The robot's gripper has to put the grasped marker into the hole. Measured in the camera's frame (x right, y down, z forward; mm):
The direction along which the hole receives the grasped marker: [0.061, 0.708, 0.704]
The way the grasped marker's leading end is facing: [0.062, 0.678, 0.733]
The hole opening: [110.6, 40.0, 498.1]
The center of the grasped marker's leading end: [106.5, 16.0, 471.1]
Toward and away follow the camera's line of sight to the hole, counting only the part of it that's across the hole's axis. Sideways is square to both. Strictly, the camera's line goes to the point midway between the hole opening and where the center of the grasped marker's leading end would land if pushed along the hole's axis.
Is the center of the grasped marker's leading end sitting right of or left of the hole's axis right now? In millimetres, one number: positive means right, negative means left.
-1
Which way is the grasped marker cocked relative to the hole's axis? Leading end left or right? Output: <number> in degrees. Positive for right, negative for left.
-1
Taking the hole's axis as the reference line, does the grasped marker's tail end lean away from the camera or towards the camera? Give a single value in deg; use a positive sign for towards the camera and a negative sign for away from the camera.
2
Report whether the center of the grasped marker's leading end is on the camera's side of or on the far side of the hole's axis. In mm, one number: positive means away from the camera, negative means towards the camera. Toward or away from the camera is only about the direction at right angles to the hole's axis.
-3
